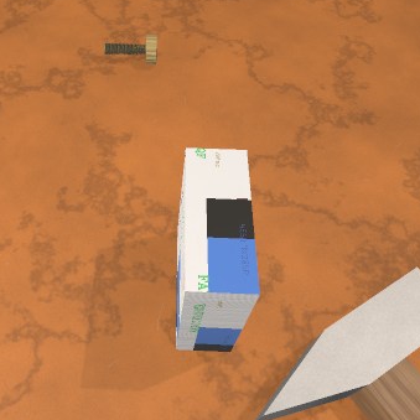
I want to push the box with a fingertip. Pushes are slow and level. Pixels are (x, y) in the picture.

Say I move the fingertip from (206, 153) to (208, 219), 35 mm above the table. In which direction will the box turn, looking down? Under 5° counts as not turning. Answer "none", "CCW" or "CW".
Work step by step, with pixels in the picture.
In the picture, it goes mostly down.
The center of mass is at (209, 255).
The push's line passes through the center of mass.
Pushing down, through the center of mass, slides it with almost no turn.
Answer: none
